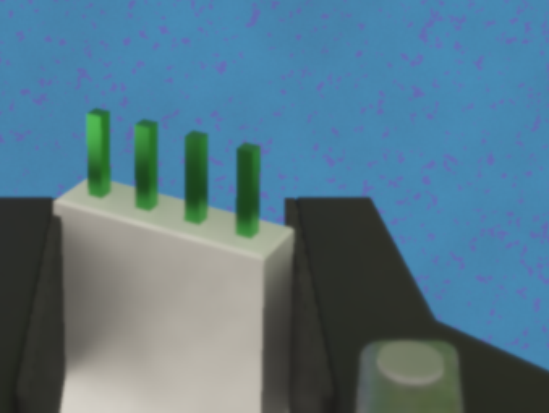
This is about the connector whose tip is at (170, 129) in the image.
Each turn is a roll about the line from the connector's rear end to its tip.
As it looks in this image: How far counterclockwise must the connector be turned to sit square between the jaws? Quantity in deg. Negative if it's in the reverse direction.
30
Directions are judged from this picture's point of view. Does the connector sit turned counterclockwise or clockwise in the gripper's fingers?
clockwise
